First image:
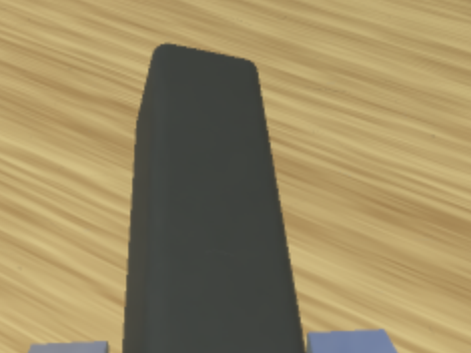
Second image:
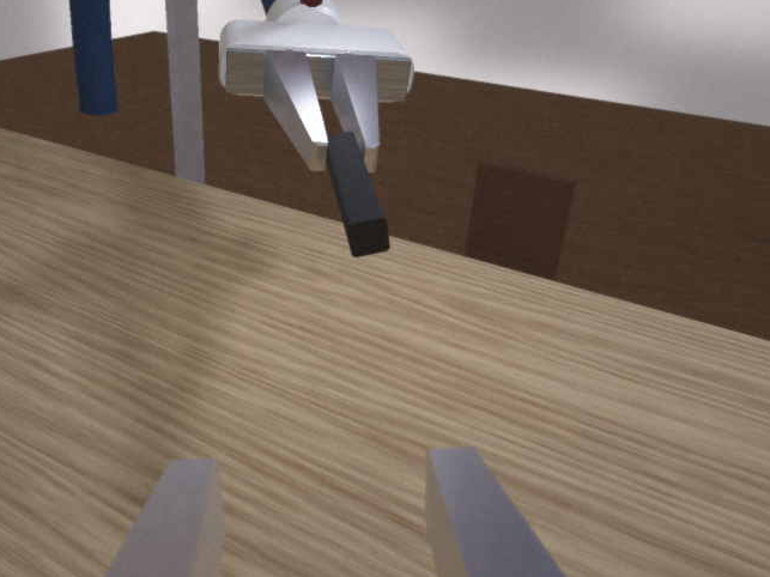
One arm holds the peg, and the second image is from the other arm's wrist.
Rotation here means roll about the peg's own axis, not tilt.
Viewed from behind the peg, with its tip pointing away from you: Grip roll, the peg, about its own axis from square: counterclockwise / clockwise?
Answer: clockwise
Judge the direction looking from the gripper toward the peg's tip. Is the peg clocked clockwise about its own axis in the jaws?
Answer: yes
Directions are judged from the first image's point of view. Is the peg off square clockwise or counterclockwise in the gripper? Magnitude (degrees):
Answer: 15.5° clockwise
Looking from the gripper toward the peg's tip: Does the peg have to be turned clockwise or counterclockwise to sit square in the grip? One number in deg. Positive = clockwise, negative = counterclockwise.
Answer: -15.5
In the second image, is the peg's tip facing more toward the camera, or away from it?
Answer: toward
